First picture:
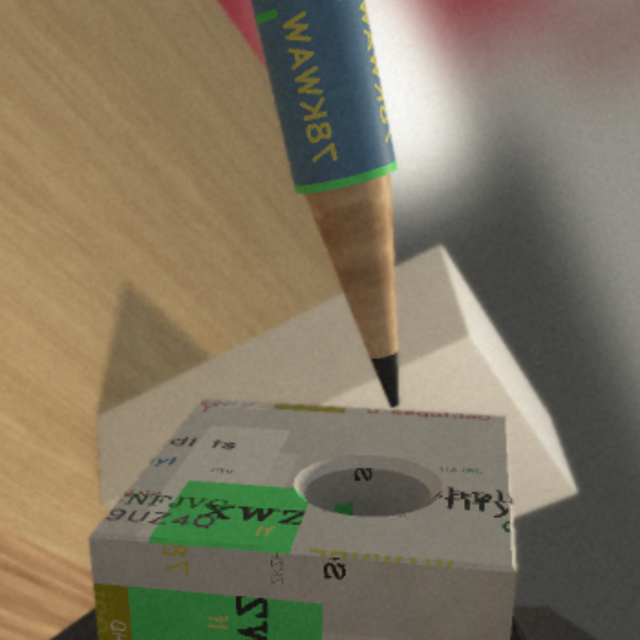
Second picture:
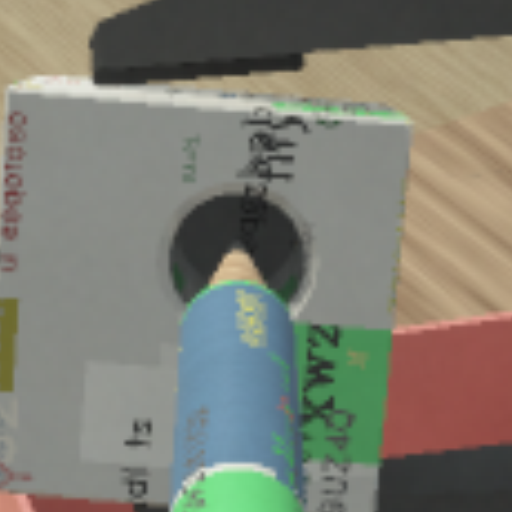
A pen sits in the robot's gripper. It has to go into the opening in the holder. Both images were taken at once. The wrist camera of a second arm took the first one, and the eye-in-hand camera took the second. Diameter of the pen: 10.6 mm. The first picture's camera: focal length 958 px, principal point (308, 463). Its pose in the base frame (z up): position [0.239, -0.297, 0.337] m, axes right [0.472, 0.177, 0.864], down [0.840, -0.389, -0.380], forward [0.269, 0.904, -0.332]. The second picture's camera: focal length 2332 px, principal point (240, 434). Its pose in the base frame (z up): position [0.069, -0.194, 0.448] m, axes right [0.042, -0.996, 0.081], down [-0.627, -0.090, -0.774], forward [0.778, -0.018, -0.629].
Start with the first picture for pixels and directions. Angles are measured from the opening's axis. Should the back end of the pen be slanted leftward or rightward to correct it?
It should be slanted rightward.
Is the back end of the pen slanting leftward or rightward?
It slants leftward.
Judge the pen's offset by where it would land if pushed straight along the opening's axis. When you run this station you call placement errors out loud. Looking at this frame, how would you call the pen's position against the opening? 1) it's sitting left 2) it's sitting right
2
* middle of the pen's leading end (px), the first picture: (394, 405)
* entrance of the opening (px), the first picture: (368, 483)
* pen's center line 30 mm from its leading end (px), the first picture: (335, 128)
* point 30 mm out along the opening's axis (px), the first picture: (374, 219)
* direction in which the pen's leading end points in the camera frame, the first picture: [0.23, 0.90, 0.37]
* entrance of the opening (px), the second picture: (237, 262)
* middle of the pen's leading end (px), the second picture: (237, 246)
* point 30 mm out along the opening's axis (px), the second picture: (237, 296)
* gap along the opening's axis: 9.6 mm
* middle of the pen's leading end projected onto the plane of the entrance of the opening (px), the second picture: (237, 237)
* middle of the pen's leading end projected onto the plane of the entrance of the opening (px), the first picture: (391, 484)
